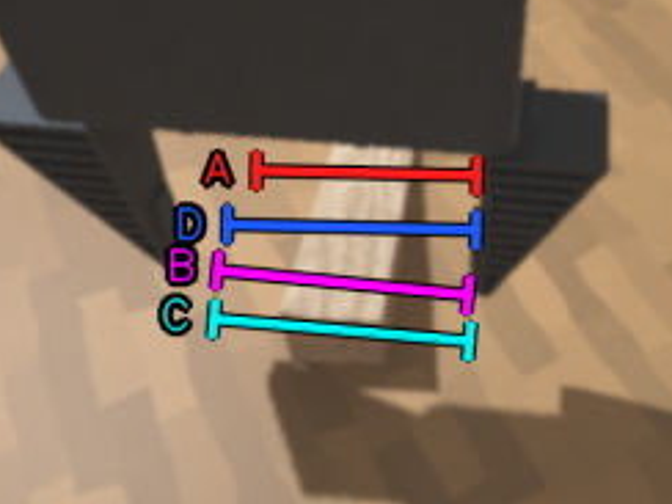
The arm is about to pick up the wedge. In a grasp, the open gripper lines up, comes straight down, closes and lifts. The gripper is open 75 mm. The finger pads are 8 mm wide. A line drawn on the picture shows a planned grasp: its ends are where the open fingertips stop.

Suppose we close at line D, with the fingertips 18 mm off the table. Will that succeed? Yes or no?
No
